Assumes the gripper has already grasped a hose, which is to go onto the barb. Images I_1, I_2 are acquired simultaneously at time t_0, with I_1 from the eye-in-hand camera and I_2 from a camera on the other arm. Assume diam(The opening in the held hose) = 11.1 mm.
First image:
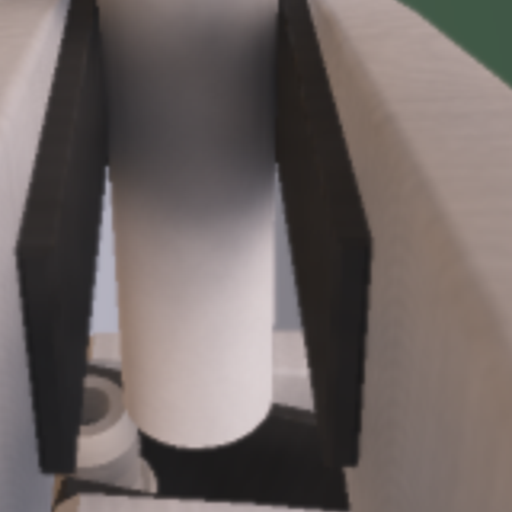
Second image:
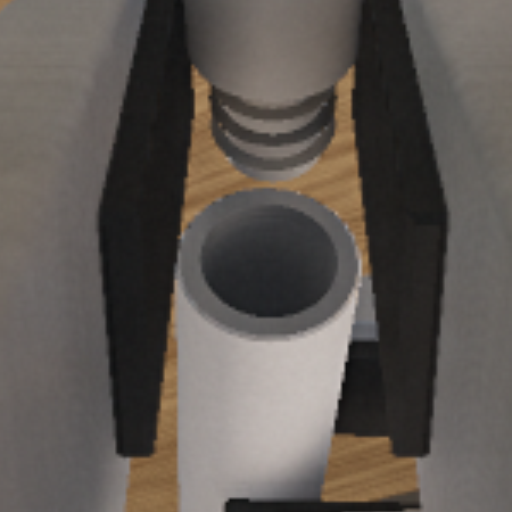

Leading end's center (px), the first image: [197, 395]
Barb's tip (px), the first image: [84, 405]
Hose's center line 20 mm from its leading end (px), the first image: [193, 230]
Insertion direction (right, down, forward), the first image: [0.02, 0.86, 0.50]
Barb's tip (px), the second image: [273, 144]
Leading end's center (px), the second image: [269, 258]
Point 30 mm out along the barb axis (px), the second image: [273, 331]
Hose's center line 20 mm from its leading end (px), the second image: [258, 385]
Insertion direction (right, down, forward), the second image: [0.00, -0.70, -0.71]
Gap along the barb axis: 0.8 mm
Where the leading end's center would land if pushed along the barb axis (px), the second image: [269, 253]
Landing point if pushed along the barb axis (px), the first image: [197, 400]

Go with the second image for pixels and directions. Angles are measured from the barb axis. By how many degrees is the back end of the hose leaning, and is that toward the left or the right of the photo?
3°, toward the left.

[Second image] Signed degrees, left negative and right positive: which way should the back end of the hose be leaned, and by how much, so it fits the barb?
+3°

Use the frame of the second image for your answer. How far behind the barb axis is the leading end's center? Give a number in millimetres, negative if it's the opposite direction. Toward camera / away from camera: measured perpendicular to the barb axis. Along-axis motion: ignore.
-11.4

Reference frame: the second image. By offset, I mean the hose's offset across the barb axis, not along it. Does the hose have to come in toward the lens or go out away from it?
out

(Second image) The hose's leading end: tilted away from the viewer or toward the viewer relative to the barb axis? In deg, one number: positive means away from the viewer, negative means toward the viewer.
0
